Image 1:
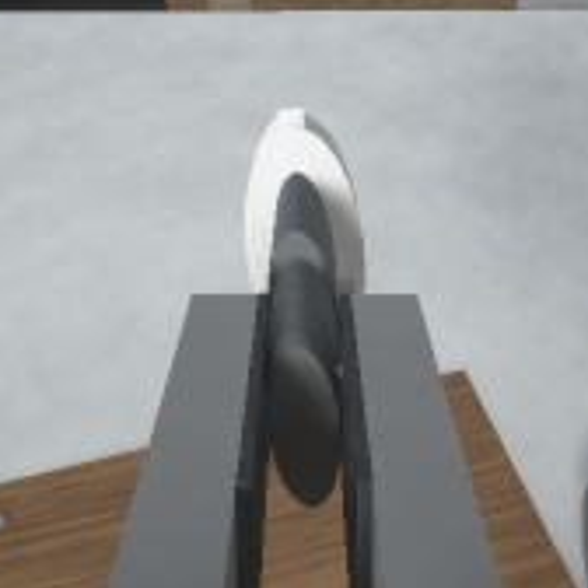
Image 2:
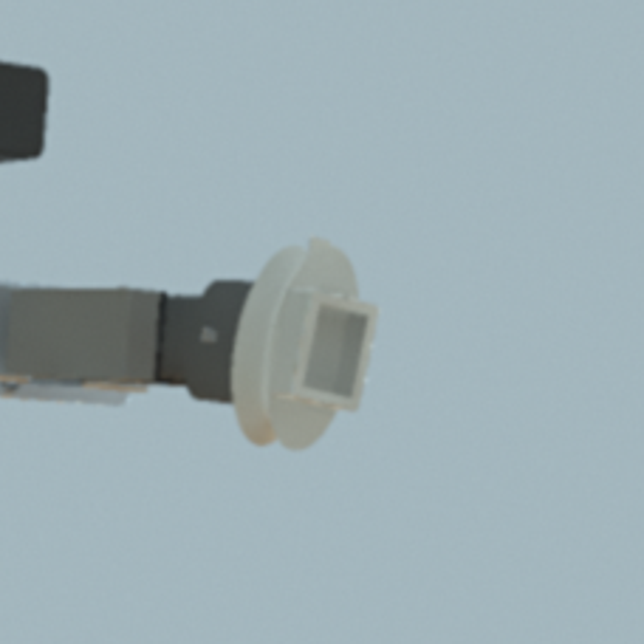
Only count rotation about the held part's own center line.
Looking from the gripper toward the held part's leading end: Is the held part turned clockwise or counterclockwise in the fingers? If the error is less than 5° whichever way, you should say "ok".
Counterclockwise

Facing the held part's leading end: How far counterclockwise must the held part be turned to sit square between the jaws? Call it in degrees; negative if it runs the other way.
7
